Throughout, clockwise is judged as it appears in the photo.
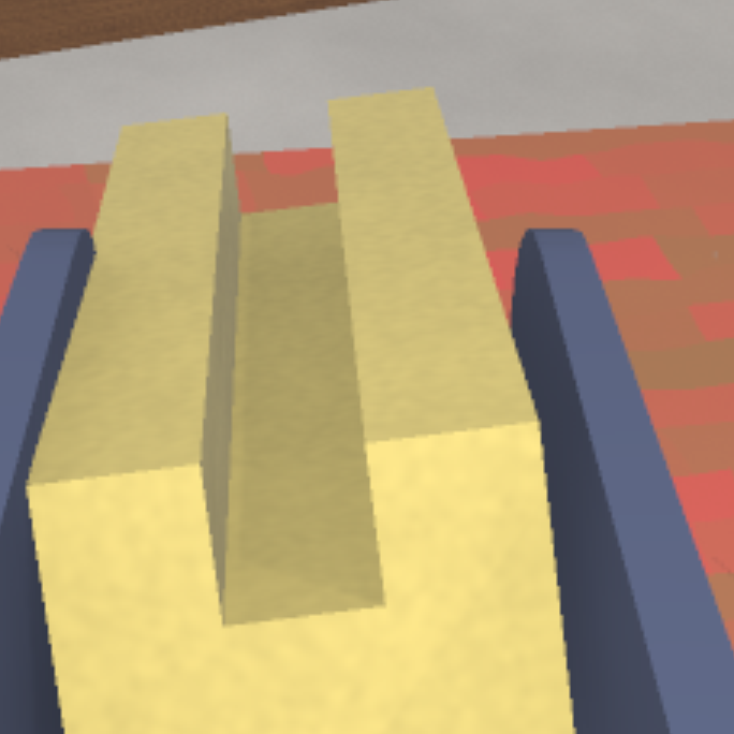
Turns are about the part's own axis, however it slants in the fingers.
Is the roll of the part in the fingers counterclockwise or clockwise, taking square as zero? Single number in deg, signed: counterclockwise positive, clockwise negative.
7

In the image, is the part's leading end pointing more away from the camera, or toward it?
Away
